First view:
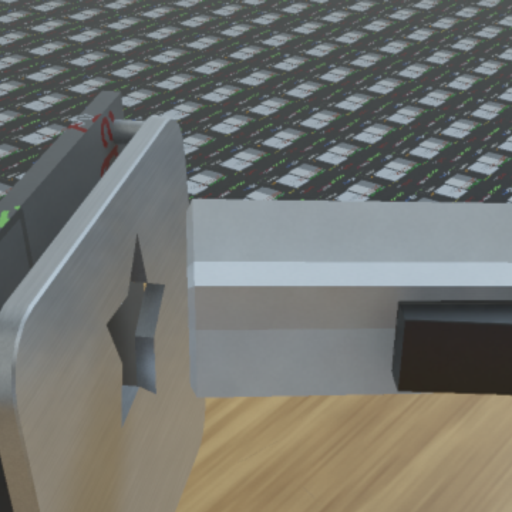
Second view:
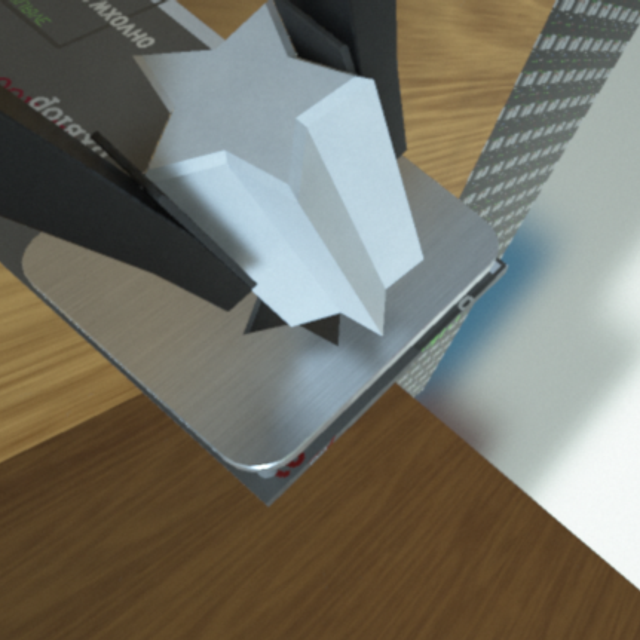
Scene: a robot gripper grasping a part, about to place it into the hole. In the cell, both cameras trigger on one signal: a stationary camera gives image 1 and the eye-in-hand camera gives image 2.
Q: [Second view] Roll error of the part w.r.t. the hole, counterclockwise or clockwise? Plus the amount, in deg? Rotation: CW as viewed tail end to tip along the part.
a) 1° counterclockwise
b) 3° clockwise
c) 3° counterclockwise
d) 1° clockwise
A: b
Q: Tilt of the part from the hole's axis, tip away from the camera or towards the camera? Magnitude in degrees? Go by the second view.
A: Away, 7°
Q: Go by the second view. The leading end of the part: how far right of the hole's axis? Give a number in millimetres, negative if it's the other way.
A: 11.8
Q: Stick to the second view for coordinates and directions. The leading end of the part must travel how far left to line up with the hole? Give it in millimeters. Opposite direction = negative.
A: 11.8
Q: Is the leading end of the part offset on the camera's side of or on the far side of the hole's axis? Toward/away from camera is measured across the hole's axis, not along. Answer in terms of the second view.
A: Camera's side
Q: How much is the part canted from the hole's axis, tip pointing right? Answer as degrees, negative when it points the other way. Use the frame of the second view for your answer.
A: 13
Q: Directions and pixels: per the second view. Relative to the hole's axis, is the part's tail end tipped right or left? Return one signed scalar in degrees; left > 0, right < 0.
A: 13
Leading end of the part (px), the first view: (188, 303)
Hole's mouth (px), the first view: (138, 333)
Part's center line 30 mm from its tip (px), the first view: (349, 302)
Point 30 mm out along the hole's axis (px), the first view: (290, 345)
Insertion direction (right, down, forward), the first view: [-0.99, -0.08, 0.06]
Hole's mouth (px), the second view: (302, 287)
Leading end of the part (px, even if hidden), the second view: (349, 275)
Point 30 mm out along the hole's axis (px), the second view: (288, 216)
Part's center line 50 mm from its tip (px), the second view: (274, 152)
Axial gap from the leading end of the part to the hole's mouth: 12.3 mm
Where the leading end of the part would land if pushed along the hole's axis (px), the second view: (350, 299)
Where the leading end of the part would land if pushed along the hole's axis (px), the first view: (122, 297)
